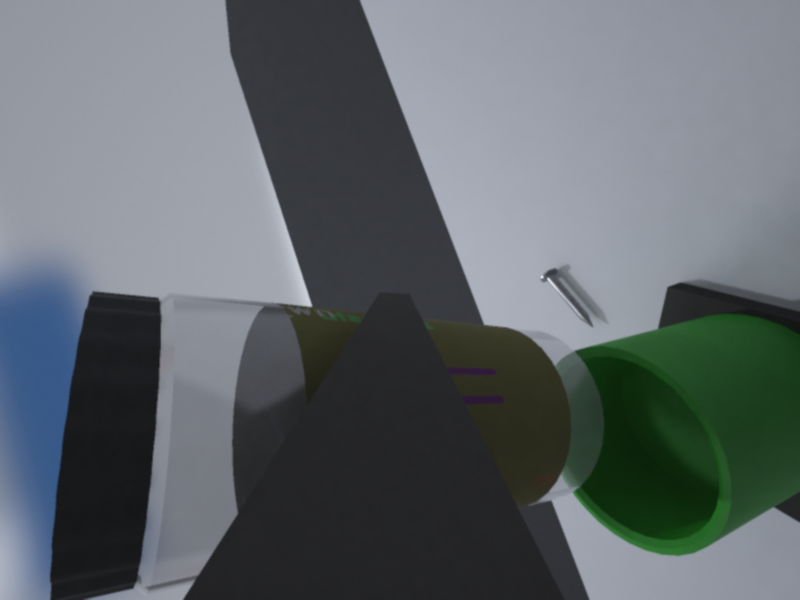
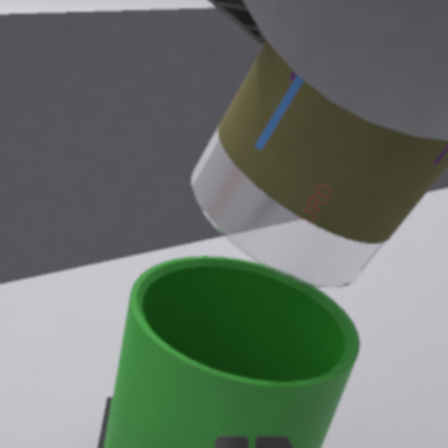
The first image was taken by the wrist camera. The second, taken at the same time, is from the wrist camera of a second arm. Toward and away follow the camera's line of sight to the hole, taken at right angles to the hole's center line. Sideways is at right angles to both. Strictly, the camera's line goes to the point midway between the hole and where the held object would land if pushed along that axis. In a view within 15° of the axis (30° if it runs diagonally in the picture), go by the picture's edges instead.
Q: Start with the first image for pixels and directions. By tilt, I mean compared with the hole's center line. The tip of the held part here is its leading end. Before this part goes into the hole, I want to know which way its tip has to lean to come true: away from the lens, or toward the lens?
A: Toward the lens
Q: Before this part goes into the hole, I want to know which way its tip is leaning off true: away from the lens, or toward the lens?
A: Away from the lens
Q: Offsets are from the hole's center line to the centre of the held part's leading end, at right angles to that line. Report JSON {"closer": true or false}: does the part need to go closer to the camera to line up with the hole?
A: {"closer": true}
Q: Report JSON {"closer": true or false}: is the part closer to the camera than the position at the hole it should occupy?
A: {"closer": false}
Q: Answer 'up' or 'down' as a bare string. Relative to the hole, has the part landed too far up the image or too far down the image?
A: up
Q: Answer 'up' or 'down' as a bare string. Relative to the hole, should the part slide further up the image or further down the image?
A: down
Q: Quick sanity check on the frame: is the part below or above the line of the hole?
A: Above
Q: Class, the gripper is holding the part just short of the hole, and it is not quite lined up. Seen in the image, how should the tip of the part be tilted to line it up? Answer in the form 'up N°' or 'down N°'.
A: up 8°
